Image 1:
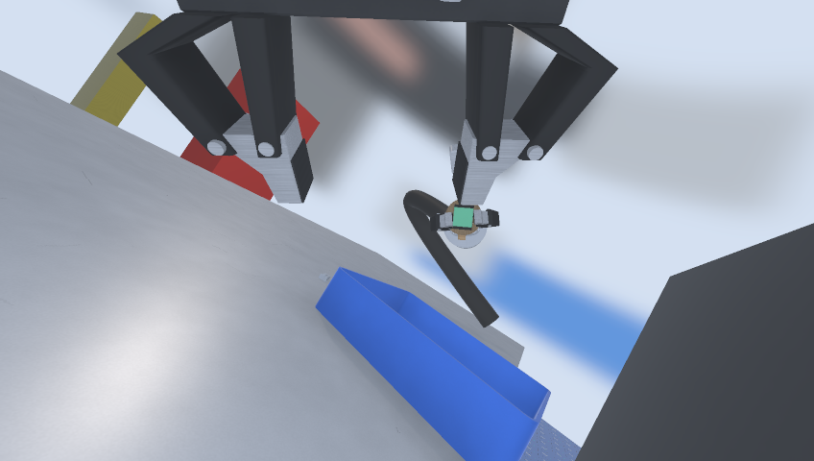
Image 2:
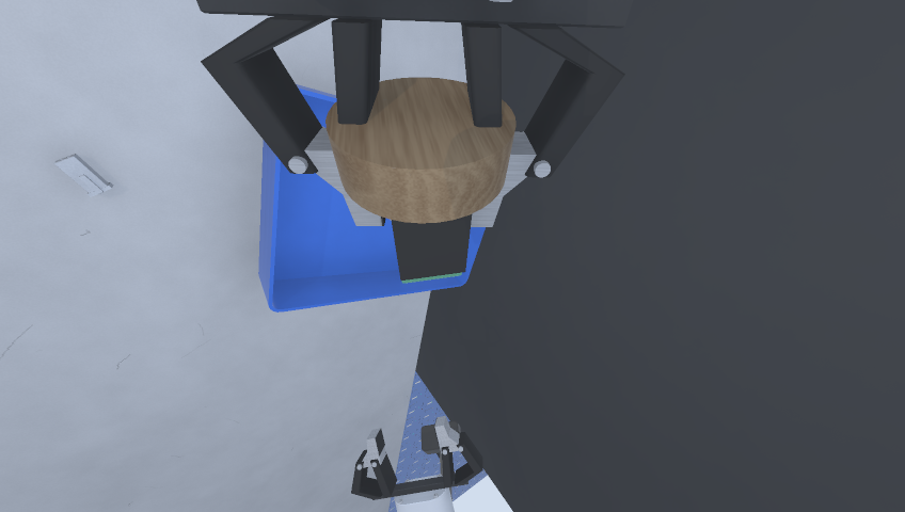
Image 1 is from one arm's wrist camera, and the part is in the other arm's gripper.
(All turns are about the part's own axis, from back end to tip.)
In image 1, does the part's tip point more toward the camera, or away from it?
Toward
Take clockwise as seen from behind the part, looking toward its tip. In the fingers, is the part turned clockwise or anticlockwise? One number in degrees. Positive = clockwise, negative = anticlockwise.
-10
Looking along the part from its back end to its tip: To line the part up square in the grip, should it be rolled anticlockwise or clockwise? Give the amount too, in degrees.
Clockwise, 10°
